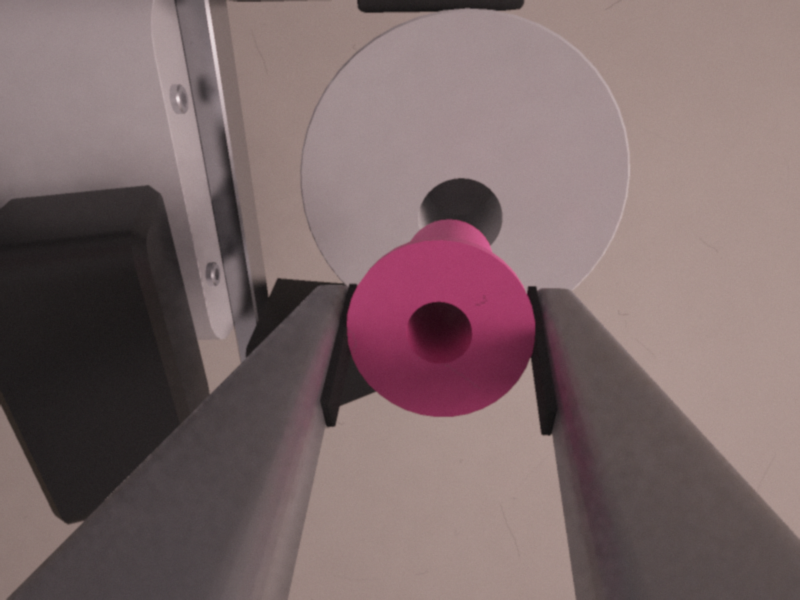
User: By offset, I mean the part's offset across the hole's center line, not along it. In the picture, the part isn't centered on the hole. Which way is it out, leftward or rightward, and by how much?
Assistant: Leftward, 1.9 mm

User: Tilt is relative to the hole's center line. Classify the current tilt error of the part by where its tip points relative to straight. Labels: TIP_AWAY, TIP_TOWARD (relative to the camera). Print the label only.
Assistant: TIP_AWAY

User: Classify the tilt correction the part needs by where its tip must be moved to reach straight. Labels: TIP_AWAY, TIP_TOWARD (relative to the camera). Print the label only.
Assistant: TIP_TOWARD

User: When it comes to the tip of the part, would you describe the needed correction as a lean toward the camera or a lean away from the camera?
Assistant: Toward

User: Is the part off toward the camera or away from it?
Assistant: away
